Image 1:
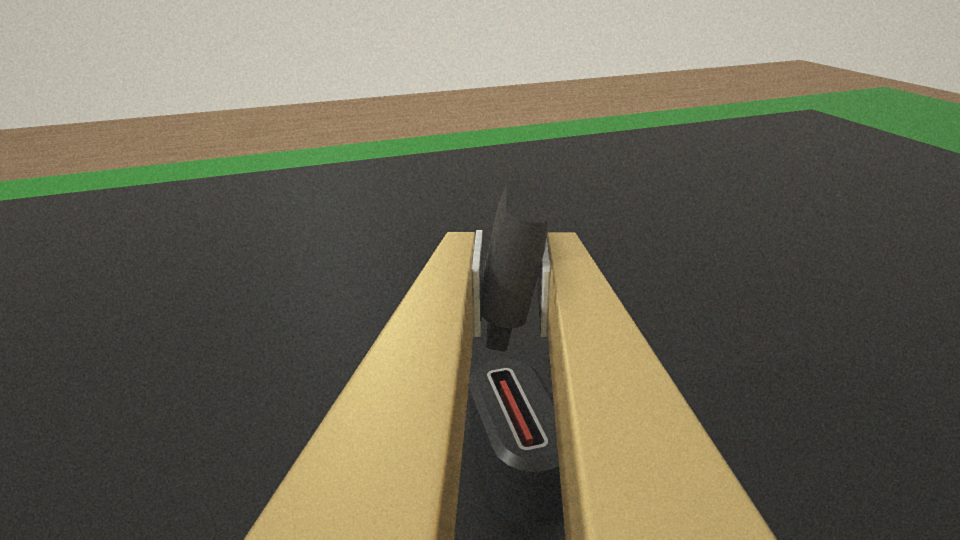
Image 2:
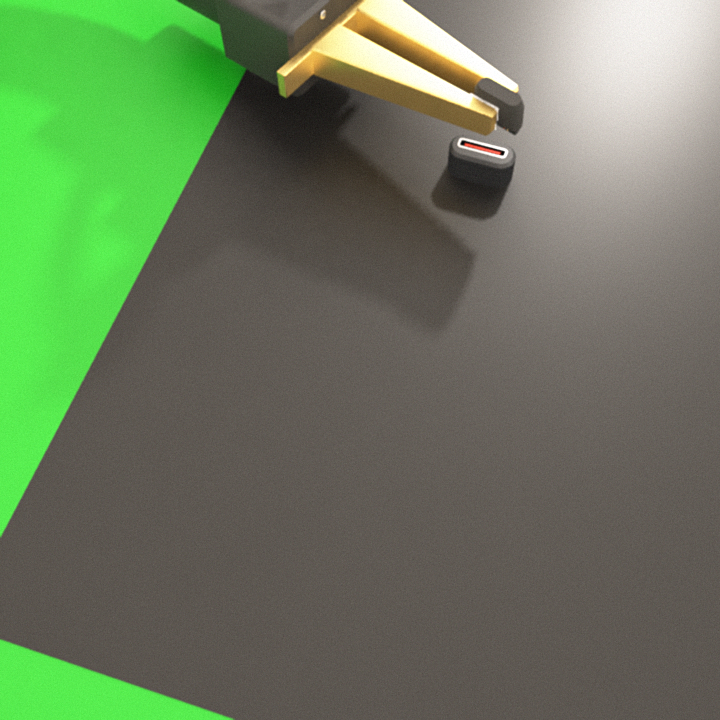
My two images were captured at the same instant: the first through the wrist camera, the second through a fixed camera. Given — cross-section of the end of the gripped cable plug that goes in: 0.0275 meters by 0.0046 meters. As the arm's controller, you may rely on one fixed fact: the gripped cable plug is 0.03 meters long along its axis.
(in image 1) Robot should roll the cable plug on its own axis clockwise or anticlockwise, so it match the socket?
anticlockwise
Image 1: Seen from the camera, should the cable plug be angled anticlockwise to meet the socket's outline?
Yes
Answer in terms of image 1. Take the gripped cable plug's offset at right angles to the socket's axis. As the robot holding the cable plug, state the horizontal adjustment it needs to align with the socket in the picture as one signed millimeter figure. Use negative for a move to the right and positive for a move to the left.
-4.4 mm
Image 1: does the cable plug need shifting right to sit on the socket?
yes
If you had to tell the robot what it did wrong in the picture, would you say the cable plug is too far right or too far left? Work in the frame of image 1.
I'd say it's too far left.
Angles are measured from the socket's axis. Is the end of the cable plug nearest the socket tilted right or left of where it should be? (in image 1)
left
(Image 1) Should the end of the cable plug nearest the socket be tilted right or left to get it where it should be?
right
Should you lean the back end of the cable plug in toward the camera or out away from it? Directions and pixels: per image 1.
toward
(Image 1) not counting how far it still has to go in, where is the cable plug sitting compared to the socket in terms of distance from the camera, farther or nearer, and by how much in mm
farther, 5.3 mm
